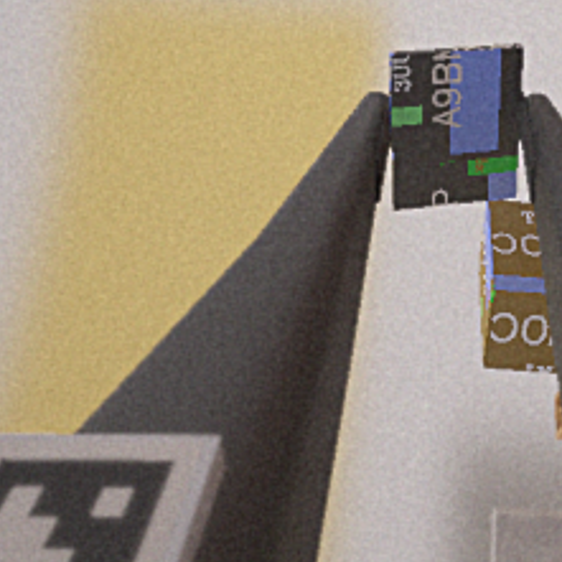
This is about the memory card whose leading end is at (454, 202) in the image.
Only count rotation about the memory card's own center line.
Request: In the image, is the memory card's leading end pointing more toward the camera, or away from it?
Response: away
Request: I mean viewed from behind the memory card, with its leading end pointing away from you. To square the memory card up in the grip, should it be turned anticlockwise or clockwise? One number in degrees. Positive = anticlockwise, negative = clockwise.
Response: -11
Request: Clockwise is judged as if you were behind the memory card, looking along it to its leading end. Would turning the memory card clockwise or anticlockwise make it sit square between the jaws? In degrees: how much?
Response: clockwise, 11 deg
